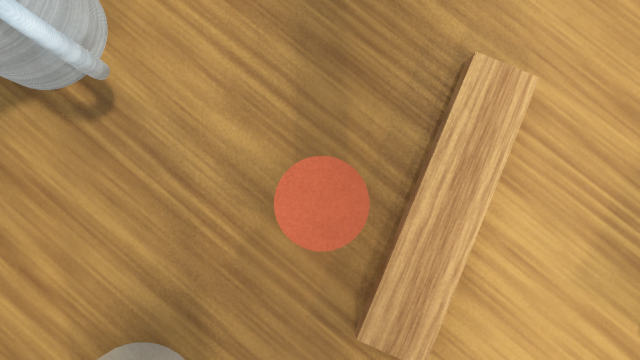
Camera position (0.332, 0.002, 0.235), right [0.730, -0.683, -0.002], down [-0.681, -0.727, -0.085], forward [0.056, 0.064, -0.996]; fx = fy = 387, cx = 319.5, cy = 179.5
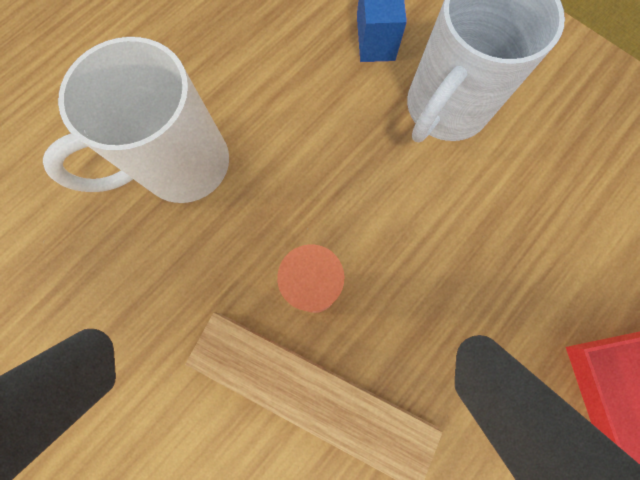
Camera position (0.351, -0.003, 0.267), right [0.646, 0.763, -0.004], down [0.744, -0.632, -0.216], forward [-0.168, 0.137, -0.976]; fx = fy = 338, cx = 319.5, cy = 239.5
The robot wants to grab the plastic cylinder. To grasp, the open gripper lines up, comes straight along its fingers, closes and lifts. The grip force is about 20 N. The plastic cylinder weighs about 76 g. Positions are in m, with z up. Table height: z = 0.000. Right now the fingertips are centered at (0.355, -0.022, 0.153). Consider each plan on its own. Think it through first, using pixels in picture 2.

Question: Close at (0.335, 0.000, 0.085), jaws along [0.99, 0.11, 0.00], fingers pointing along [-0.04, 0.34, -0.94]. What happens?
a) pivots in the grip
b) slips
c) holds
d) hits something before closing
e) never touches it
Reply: Open fingertips: (235, 221) and (381, 361)
Their height above the table: 0.085 m
Way in: clear.
The fingers overlap it by 0.023 m from their tips.
Width at the pads: 0.031 m
Once gripped, the pads press on it head-on.
Weight: about 76 g
Center of mass: (313, 286)
The pads can hold that.
Answer: c

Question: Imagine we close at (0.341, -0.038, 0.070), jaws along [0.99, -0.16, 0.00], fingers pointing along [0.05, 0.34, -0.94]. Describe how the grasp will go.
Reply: Open fingertips: (218, 260) and (311, 433)
Their height above the table: 0.070 m
Way in: clear.
Between the pads: nothing. They close 0.015 m to the side of it.
Answer: The fingers miss it, and close on air.

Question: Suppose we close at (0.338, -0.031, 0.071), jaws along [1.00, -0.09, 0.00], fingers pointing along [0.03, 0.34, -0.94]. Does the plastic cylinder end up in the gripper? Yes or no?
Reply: Open fingertips: (218, 252) and (325, 415)
Their height above the table: 0.071 m
Way in: clear.
Between the pads: nothing. They close 0.009 m to the side of it.
Answer: No

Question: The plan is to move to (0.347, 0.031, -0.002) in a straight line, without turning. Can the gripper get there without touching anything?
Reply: Path of the gripper's tip: (284, 364) to (351, 283)
Height above the table: 0.153 m to -0.002 m
After 0.159 m, a finger hits the table at (272, 295).
Answer: No.

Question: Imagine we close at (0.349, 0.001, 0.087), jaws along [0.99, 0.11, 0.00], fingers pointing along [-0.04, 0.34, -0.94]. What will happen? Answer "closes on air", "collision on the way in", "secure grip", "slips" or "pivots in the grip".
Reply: Open fingertips: (252, 237) and (403, 383)
Their height above the table: 0.087 m
Way in: clear.
The fingers overlap it by 0.021 m from their tips.
Width at the pads: 0.032 m
Once gripped, the pads press on it about 20° from head-on.
Weight: about 76 g
Center of mass: (313, 286)
The pads can hold that.
Answer: secure grip

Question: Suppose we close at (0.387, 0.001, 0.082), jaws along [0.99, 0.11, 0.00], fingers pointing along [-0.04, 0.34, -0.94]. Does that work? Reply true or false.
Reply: Open fingertips: (298, 292) and (455, 444)
Their height above the table: 0.082 m
Way in: a finger hits the plastic cylinder at (284, 297).
Answer: false
